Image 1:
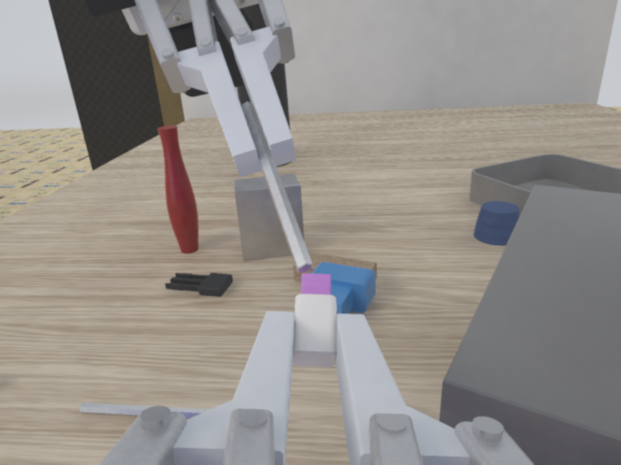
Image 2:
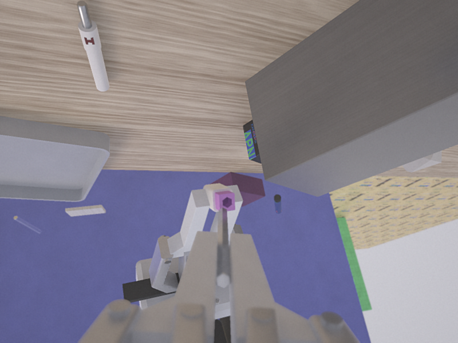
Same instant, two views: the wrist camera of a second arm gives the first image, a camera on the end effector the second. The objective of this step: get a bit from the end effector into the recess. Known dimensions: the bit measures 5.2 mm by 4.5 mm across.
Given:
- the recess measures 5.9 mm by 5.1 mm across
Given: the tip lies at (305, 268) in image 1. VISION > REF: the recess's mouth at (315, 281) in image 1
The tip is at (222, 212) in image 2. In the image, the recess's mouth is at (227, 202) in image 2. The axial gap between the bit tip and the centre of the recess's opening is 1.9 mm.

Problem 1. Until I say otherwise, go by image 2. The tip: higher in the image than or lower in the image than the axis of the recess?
lower
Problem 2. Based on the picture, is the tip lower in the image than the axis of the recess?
yes
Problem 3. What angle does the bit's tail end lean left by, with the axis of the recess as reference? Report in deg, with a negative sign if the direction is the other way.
19
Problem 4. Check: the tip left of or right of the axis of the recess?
left
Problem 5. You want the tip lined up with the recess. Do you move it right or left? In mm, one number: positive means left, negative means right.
-3.1
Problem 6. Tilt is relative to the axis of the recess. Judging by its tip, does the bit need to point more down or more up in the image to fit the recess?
down
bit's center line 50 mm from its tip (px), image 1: (261, 146)
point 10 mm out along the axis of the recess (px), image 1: (316, 252)
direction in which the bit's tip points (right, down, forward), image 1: [0.31, 0.81, -0.49]
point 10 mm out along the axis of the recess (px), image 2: (234, 206)
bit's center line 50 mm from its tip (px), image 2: (223, 252)
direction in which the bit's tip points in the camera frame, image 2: [-0.02, -0.18, 0.98]
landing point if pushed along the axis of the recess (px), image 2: (221, 211)
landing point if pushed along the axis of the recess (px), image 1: (305, 274)
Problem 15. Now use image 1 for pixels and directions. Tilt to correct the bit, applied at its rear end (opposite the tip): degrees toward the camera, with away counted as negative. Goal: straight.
-2°
